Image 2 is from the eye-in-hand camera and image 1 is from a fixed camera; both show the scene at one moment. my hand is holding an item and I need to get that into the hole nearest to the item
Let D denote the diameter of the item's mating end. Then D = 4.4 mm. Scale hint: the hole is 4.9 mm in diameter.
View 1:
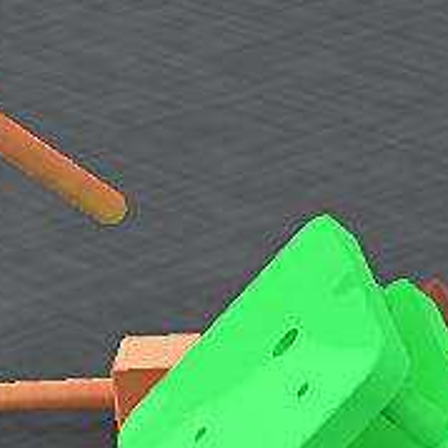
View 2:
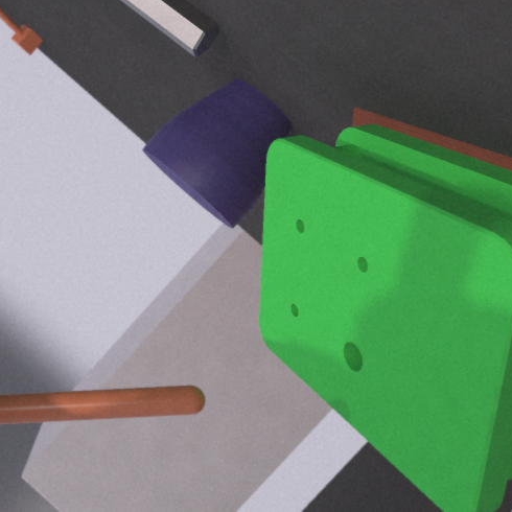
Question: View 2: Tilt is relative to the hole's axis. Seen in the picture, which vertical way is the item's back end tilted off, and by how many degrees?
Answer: Up, 11°
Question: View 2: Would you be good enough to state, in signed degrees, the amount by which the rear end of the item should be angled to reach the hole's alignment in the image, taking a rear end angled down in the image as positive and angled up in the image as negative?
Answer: +11°
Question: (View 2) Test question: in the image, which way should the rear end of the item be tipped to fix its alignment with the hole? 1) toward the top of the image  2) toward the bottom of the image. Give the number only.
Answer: 2
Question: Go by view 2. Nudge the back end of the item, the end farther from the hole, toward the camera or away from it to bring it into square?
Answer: Toward the camera
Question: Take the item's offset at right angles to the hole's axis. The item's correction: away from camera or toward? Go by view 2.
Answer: Away from the camera.
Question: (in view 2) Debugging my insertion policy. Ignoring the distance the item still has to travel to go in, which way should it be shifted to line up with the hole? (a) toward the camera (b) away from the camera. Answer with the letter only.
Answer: b
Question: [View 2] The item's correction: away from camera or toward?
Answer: Away from the camera.
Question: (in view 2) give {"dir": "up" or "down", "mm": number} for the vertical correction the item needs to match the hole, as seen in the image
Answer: {"dir": "up", "mm": 0.7}
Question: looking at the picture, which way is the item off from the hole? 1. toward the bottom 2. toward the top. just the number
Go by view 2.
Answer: 1
